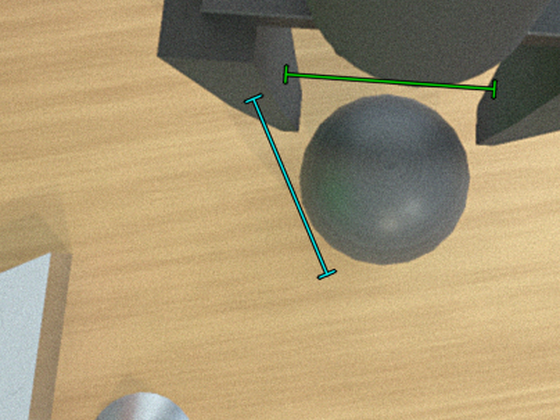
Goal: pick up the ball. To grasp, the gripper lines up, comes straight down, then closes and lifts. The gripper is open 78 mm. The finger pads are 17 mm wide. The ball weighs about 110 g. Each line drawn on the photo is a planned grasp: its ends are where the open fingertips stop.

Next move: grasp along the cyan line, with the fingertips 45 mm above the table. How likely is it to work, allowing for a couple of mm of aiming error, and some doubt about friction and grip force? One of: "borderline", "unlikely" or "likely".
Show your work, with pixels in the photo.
Open fingertips: [253, 98] and [327, 274]
Way in: clear.
The fingers overlap it by 11 mm from their tips.
They only catch its edge, so the first finger pushes it aside.
Answer: unlikely
